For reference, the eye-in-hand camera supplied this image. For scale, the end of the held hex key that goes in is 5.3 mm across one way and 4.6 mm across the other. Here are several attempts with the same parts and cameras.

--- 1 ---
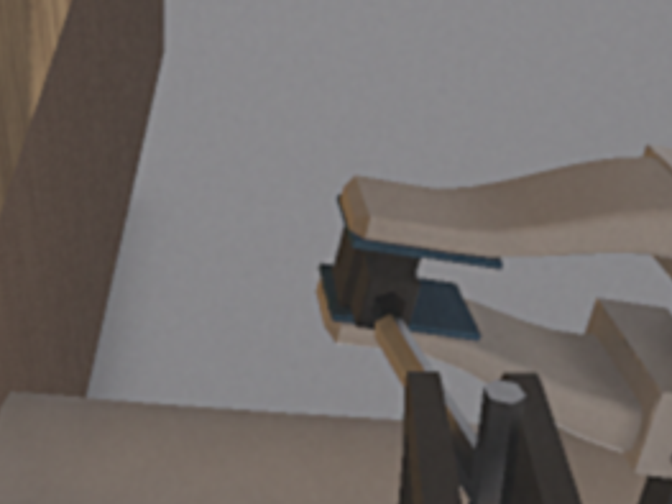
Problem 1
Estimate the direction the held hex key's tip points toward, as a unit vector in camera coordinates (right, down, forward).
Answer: [-0.28, -0.23, 0.93]

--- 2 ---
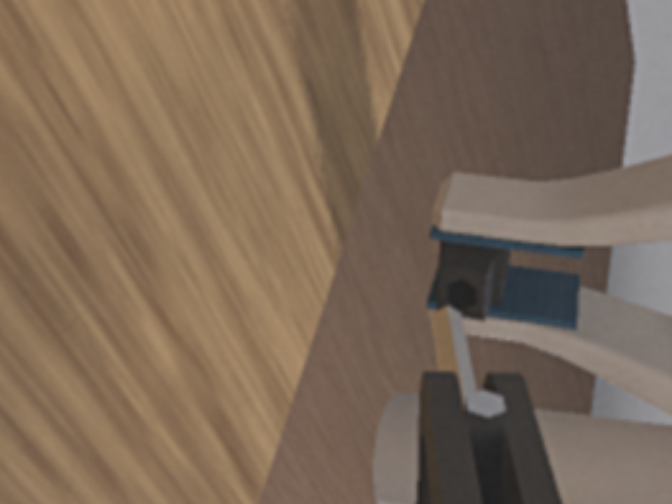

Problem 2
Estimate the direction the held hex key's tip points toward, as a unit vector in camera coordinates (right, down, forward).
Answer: [-0.01, -0.28, 0.96]

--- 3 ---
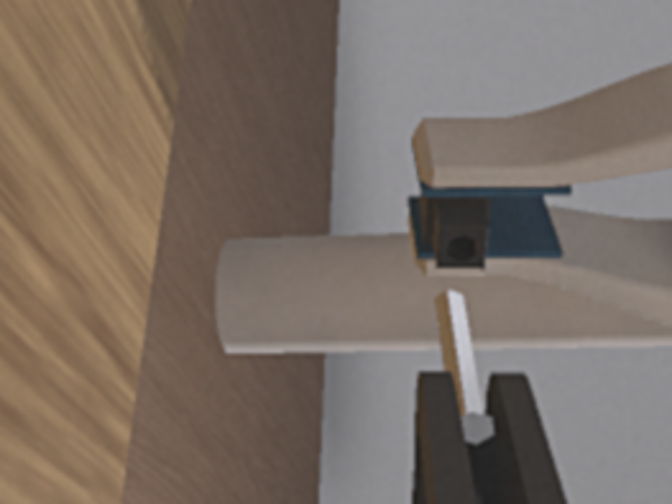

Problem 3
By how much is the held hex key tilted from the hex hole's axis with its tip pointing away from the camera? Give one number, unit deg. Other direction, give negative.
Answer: 2

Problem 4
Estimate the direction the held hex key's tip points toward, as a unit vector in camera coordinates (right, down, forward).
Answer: [-0.02, -0.40, 0.92]
